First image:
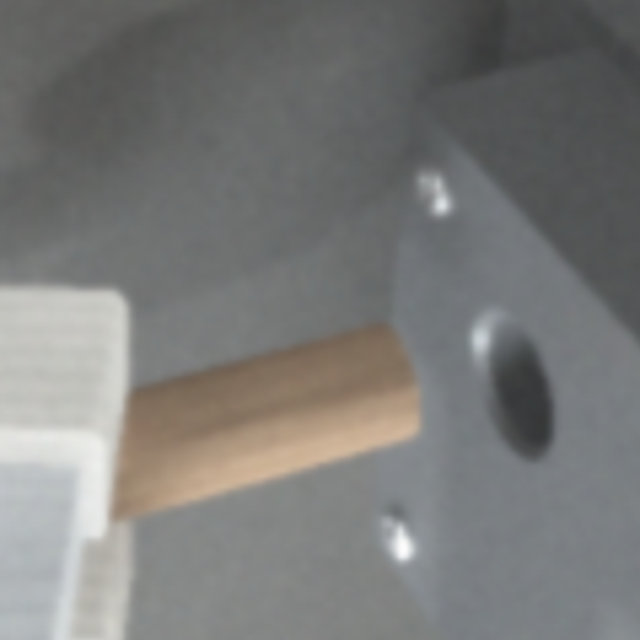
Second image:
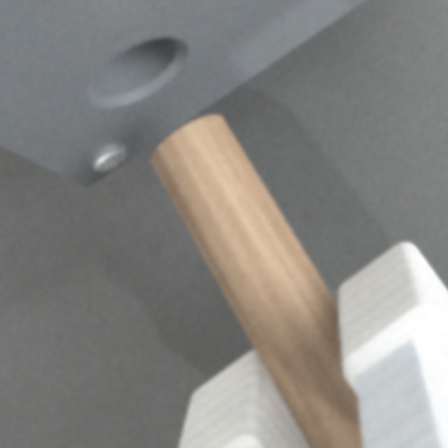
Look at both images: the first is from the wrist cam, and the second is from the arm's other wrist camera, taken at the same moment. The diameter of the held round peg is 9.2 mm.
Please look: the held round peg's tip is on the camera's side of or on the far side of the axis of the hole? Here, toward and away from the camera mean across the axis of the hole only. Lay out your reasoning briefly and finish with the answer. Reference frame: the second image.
The second image: tip at (187, 140), hole at (138, 73)
The first image: tip at (395, 379), hole at (512, 385)
Let g be the gap along the axis, d the offset away from the second image's camera, and s the offset to the right in the second image
s ≈ 1.2 mm
In the second image it looks 9.1 mm out along the axis: 0.89 g + 0.46 d = 9.1
In the first image it looks -3.3 mm across the axis (down is positive): -0.85 d + 0.52 s = -3.3
Solving: g = 7.8 mm, d = 4.6 mm
=> Far side

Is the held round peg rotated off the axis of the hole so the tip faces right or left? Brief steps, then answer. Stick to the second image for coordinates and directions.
Tip at (187, 140)
30 mm back along its center line: (337, 397)
If it were straight, that would be at (328, 401)
The difference has a component of 9.8 px right
At about 10.69 px/mm, that's 9.8 / 10.69 = 0.9 mm
Its back end leans asin(0.9 / 30) = 2° that way, so its tip points left
=> Left

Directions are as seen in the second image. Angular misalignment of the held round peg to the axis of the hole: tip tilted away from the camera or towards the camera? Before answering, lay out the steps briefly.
If it were straight, the held round peg would be seen about 68° from end-on
It's seen about 72° from end-on
Its back end leans 72 - 68 = 4° away from the camera, so its tip points towards the camera
=> Towards

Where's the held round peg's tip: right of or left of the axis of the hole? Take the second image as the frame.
Right

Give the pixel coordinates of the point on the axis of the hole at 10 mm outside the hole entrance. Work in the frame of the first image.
(402, 422)

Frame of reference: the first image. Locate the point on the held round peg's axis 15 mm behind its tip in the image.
(218, 428)

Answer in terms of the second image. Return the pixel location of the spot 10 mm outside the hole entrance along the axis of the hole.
(178, 147)

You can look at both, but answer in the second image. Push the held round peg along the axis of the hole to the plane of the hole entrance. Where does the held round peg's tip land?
(157, 84)

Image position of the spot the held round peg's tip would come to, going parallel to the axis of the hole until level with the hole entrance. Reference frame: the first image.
(481, 351)

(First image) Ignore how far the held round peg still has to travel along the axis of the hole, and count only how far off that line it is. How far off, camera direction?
3.5 mm too far from the camera.

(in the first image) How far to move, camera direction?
3.5 mm toward the camera.
